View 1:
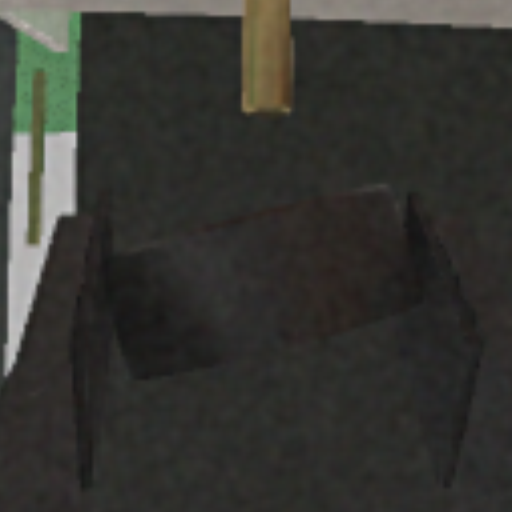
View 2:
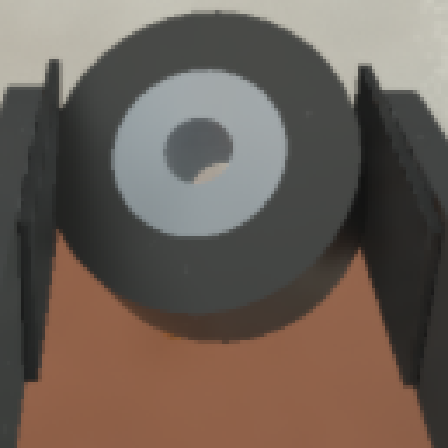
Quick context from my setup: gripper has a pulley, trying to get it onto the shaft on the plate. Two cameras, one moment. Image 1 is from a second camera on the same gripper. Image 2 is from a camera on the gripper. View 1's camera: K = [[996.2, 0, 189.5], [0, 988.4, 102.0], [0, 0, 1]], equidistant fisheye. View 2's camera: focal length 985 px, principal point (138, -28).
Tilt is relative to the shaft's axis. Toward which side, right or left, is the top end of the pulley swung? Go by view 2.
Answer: left
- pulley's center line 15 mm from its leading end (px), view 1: (274, 333)
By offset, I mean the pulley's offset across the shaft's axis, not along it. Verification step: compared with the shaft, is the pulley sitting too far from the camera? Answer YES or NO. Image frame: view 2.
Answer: NO
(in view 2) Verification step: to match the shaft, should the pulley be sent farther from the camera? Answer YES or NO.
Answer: YES
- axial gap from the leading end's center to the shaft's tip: 15.4 mm
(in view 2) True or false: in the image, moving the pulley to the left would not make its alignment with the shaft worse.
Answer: True
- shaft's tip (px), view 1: (267, 114)
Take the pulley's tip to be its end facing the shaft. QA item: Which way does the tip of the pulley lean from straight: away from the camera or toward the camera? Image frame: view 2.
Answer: The tip leans 4° away from the camera.
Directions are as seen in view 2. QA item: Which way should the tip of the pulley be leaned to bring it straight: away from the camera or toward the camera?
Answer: The tip should be leaned 4° toward the camera.
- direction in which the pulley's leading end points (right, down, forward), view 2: [0.25, 0.53, 0.81]
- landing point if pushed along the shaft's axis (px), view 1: (245, 111)
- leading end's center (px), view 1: (245, 225)
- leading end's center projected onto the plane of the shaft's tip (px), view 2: (213, 229)
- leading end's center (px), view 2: (221, 193)
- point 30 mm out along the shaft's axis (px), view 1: (266, 333)
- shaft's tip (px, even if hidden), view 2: (192, 219)
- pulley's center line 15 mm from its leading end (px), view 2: (199, 152)
